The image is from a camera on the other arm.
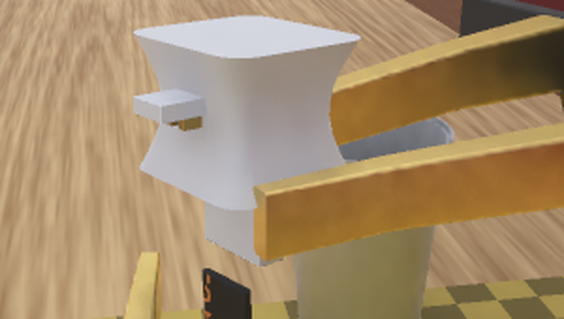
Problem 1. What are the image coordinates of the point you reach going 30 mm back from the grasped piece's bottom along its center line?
(244,91)
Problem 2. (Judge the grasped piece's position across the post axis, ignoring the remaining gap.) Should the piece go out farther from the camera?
No
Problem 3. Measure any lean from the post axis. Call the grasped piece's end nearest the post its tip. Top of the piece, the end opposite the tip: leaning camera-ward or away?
Away
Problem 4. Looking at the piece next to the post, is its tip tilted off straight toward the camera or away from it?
Its tip is tilted off toward the camera.
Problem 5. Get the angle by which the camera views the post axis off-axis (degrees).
60 deg
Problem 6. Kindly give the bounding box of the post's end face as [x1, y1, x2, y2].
[200, 267, 252, 294]
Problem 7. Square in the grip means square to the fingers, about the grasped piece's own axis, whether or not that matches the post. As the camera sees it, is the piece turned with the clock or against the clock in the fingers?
against
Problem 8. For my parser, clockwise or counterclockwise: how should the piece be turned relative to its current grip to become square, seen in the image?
clockwise
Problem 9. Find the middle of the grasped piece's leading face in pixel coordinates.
(243,249)
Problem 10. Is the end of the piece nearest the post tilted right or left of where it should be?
left
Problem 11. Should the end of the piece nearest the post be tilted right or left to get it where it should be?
right
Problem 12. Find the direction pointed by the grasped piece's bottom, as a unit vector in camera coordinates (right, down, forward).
[0.00, 0.91, 0.42]
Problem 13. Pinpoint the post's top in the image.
(226,280)
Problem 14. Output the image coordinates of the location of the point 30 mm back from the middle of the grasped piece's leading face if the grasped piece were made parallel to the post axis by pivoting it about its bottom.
(239,94)
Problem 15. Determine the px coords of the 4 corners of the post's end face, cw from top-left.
(200,270), (208,267), (252,290), (244,294)
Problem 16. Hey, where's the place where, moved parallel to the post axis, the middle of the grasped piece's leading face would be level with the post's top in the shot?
(244,271)
